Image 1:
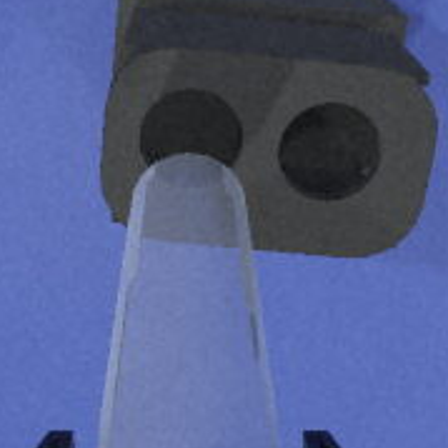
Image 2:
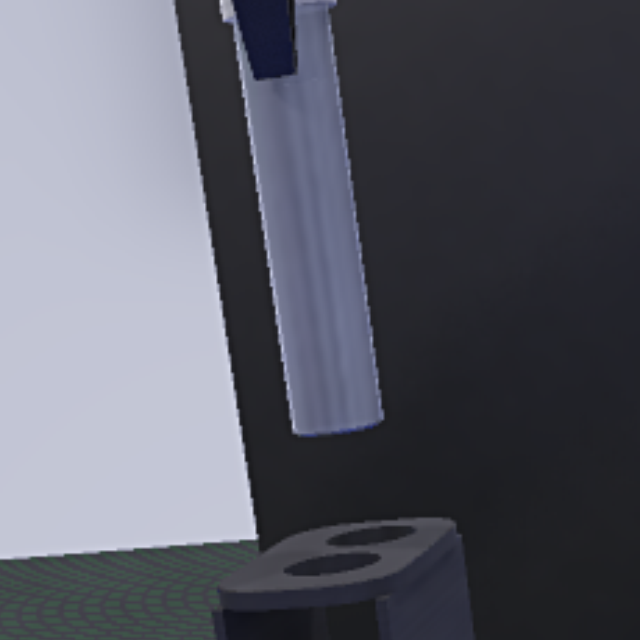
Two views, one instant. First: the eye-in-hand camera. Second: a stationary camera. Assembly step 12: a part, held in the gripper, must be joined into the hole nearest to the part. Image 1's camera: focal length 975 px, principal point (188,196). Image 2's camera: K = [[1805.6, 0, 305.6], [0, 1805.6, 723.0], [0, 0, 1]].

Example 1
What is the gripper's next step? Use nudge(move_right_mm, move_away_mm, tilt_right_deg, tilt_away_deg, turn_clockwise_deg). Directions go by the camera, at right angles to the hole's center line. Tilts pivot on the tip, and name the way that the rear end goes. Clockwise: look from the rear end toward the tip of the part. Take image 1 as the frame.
nudge(0.6, -5.2, 0, 0, 0)
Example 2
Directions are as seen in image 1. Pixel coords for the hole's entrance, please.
(191,139)
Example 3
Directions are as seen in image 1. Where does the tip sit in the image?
(188,205)
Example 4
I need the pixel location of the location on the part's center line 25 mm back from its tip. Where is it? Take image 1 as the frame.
(188,252)
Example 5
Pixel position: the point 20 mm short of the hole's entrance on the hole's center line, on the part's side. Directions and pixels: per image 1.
(191,166)
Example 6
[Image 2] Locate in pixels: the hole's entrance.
(371,535)
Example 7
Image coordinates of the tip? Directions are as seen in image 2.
(338,428)
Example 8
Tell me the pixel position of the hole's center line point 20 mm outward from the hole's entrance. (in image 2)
(361,466)
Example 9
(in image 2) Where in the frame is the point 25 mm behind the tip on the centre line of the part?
(326,339)
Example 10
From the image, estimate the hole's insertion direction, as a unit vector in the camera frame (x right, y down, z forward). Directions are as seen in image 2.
[0.14, 0.95, 0.27]
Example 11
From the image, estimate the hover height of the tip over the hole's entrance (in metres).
0.0312
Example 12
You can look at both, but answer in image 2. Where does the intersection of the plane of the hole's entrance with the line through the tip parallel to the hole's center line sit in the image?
(353,537)
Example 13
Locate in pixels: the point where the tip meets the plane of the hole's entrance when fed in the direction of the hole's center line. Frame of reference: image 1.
(188,158)
